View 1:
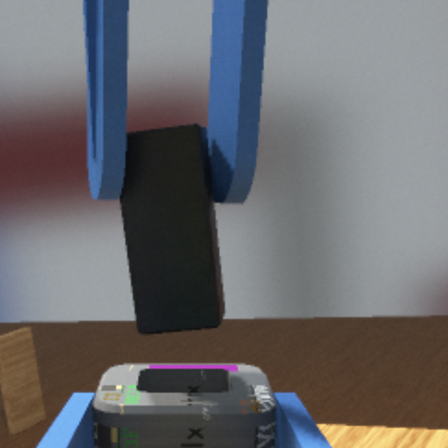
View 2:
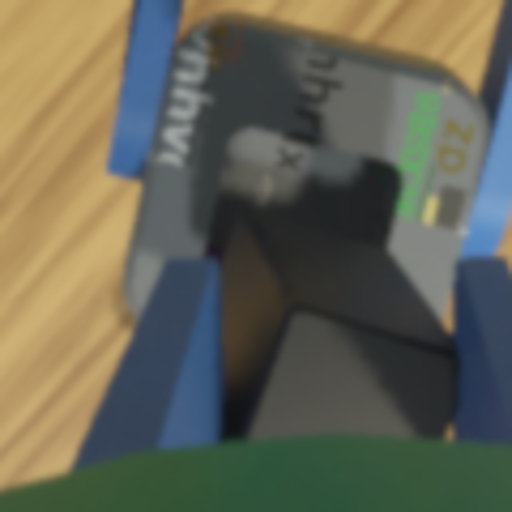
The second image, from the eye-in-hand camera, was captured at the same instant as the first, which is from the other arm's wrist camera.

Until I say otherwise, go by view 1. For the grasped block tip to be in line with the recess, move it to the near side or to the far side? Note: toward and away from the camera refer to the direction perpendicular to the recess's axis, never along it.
near side
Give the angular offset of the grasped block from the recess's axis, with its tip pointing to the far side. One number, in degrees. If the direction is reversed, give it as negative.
-1
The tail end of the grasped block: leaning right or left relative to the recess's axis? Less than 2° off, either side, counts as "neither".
left
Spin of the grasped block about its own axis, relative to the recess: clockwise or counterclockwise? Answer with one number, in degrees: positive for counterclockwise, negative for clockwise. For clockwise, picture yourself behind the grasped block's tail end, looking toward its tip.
-6
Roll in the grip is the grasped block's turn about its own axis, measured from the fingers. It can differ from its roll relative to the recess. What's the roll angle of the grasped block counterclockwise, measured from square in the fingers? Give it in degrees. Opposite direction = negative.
-20
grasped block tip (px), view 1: (183, 324)
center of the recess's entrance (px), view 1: (184, 379)
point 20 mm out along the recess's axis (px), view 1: (184, 288)
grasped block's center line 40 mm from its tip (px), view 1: (161, 134)
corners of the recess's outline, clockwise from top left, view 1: (140, 368), (228, 368), (233, 392), (135, 392)
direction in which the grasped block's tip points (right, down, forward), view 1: [0.11, 0.95, 0.29]
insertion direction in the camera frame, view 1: [0.00, 0.95, 0.31]
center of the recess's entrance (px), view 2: (300, 231)
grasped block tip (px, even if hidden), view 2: (292, 303)
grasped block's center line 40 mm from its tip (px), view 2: (350, 420)
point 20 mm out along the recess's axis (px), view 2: (305, 266)
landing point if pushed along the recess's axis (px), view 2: (290, 282)
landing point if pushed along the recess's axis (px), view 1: (183, 373)
